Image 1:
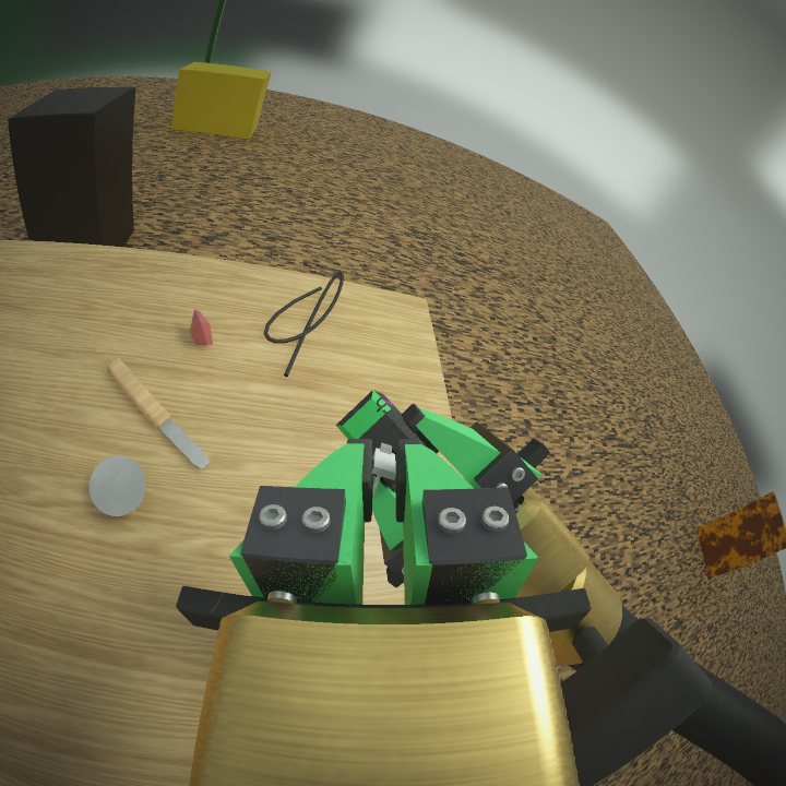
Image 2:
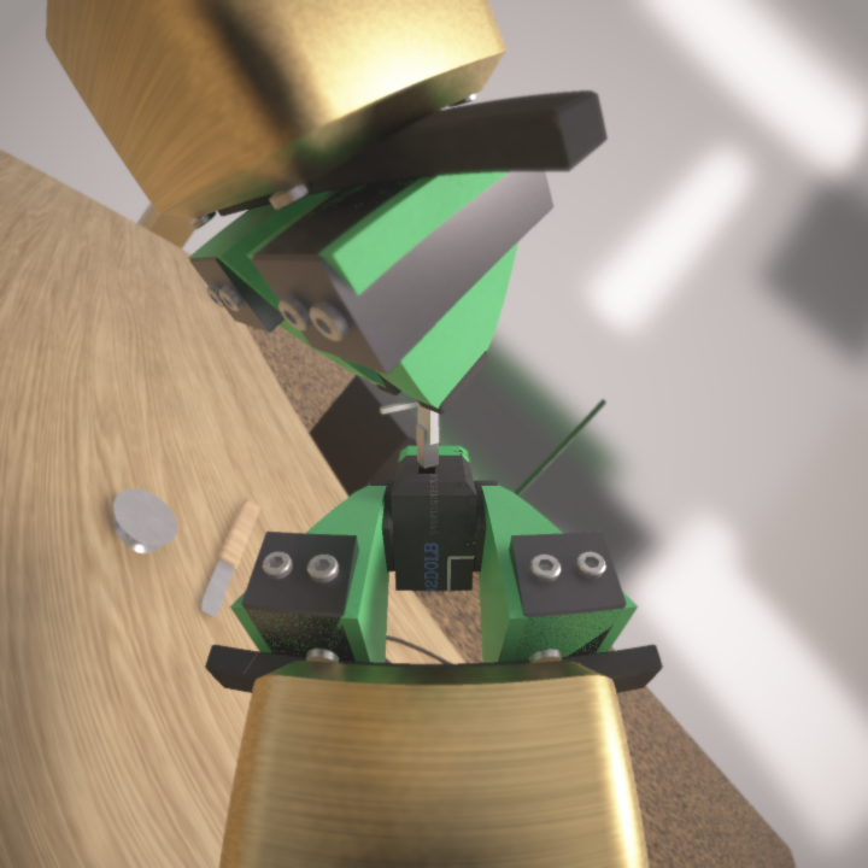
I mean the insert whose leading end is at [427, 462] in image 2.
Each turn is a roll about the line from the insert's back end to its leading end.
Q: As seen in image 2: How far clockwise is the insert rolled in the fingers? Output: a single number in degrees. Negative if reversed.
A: 19
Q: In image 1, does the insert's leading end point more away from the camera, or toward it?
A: away
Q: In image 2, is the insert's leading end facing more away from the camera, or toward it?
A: away
